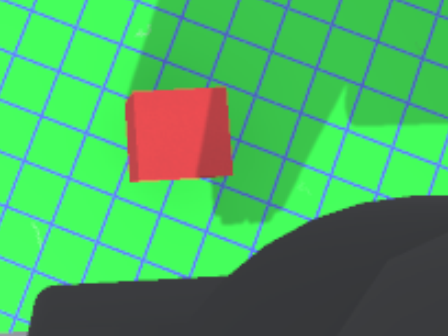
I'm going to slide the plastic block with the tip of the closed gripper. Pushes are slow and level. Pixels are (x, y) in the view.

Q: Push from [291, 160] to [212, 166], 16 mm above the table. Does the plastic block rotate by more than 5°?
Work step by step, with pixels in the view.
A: In the view, it goes mostly left.
The center of mass is at [175, 137].
The push's line passes below the center of mass.
Pushing left, below the center of mass, turns it clockwise.
Answer: Yes
